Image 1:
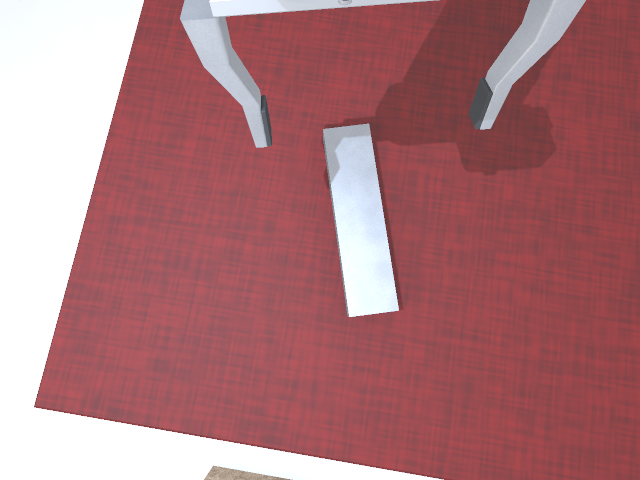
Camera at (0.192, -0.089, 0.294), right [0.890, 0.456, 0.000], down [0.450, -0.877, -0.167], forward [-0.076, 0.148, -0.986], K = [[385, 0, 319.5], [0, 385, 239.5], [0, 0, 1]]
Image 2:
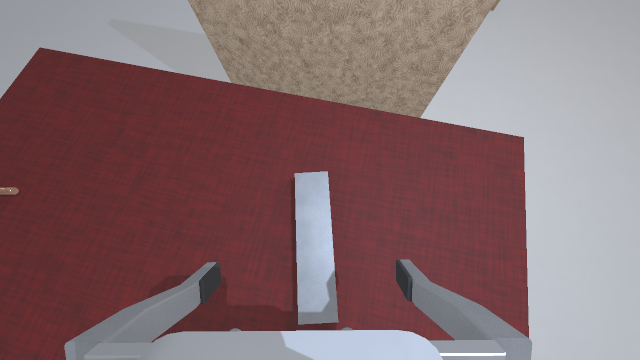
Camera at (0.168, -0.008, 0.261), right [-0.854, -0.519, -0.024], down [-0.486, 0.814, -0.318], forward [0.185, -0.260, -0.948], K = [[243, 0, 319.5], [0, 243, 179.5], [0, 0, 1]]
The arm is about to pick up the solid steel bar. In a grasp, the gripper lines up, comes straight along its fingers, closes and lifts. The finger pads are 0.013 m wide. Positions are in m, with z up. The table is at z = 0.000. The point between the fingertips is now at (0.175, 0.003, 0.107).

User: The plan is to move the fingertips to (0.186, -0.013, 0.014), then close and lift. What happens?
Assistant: It's held firmly, and lifts cleanly.

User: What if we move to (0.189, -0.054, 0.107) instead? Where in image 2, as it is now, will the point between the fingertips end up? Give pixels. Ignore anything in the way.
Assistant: (334, 182)

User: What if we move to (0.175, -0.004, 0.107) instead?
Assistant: (314, 260)

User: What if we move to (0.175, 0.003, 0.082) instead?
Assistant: (310, 269)

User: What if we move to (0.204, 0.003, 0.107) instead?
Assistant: (267, 244)
